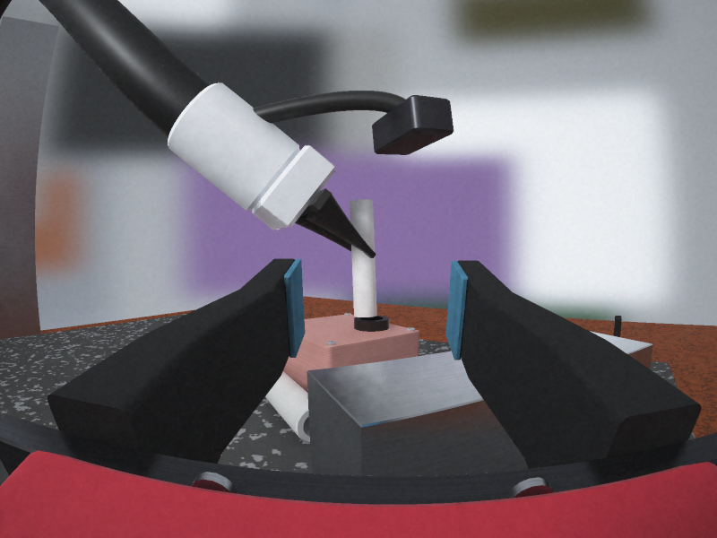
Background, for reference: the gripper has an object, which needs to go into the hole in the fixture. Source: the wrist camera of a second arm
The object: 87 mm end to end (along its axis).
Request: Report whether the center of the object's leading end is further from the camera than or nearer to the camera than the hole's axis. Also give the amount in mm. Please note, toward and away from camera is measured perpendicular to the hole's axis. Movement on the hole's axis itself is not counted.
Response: Can't tell exactly from this view: probably between 17 mm nearer and 1 mm further. I'd look again from closer, or from another side.
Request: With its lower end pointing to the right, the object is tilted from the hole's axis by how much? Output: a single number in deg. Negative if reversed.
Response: 2
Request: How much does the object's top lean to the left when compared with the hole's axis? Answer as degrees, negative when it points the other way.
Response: 2
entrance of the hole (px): [371, 318]
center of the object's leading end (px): [365, 315]
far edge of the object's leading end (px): [365, 313]
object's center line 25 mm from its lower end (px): [364, 283]
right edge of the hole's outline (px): [383, 318]
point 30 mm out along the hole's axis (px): [371, 279]
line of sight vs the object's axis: 80 degrees
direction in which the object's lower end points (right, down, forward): [0.04, 1.00, 0.06]
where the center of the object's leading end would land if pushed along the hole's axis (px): [365, 318]
